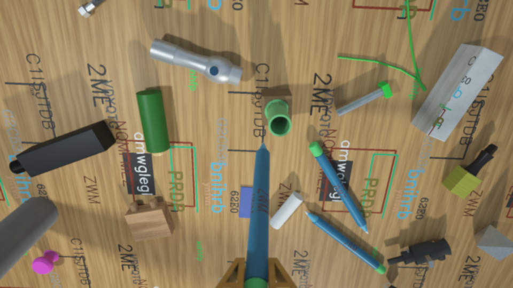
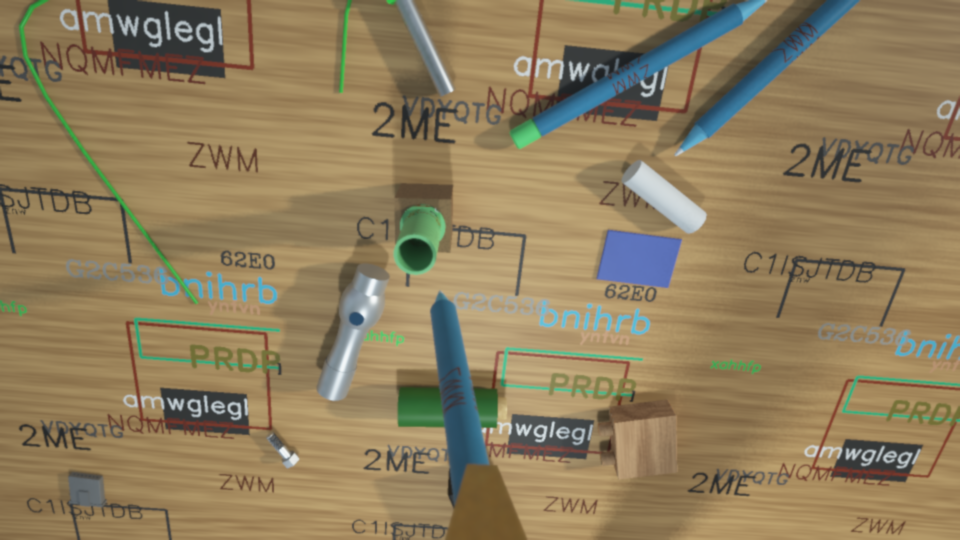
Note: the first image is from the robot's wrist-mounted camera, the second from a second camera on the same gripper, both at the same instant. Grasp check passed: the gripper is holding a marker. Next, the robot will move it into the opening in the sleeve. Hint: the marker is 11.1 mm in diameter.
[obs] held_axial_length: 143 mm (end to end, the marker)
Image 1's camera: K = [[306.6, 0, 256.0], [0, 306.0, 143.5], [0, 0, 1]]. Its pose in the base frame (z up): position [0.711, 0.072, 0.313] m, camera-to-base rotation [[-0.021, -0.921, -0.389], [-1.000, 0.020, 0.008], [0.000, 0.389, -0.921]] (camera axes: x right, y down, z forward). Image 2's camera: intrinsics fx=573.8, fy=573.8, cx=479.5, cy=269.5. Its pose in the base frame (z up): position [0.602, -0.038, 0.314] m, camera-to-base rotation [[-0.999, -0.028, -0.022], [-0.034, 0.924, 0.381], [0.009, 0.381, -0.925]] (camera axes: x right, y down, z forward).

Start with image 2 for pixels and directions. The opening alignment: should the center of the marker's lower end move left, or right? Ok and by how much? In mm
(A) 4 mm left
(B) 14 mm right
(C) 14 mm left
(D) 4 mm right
C
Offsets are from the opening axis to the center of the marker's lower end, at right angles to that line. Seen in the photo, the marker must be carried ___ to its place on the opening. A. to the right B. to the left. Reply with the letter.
B
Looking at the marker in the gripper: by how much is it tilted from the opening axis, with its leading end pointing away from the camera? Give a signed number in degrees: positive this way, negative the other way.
-1
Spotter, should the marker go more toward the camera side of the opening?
Yes
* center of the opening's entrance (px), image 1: (280, 125)
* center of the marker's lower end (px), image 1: (263, 142)
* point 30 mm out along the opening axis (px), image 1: (282, 139)
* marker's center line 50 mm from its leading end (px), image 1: (261, 179)
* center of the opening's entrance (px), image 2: (415, 255)
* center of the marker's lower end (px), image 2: (439, 291)
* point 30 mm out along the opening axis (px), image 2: (407, 281)
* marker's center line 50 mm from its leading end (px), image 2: (450, 353)
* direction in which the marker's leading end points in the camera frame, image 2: [-0.14, -0.43, 0.89]
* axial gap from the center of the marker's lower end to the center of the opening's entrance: 7 mm
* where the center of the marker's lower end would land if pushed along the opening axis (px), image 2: (440, 284)
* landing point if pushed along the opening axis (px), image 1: (263, 139)
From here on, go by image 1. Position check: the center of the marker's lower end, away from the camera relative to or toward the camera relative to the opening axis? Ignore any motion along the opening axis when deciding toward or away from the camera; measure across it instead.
away
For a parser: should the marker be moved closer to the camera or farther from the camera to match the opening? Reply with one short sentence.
It should be moved closer to the camera.
